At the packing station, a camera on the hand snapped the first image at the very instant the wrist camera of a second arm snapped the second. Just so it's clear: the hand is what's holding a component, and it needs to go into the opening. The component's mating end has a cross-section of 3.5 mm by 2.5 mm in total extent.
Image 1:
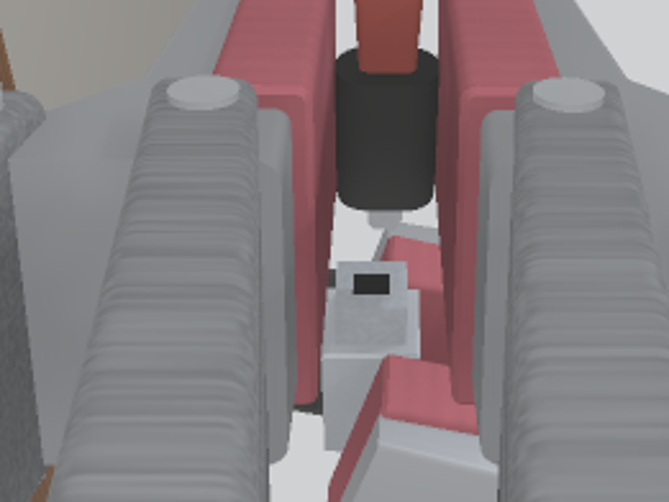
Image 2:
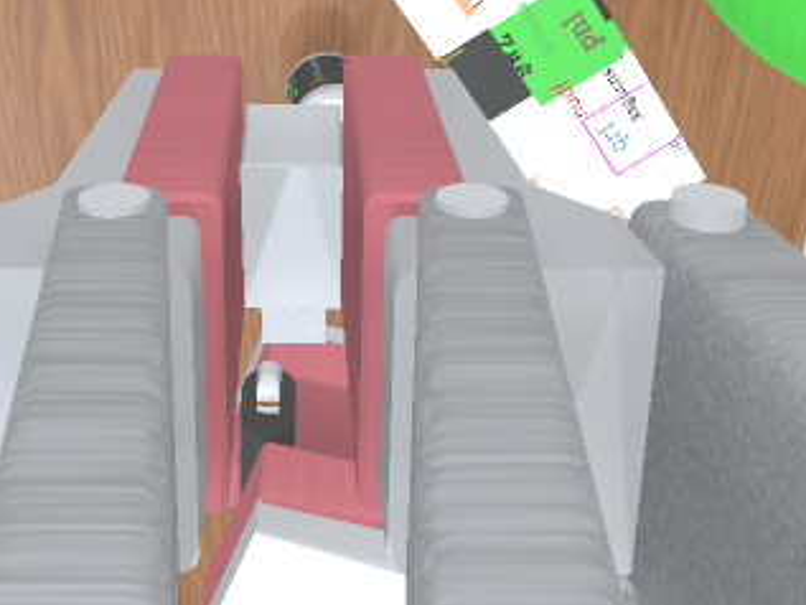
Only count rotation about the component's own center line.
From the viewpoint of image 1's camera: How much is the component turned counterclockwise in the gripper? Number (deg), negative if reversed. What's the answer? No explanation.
0
